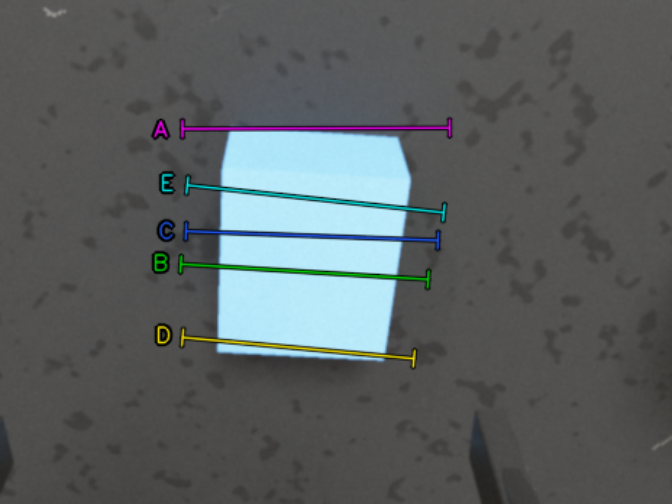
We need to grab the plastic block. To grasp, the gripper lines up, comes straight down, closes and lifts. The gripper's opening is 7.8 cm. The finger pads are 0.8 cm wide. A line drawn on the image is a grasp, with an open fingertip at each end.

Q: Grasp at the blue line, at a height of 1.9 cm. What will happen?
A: It's held firmly, and lifts cleanly.
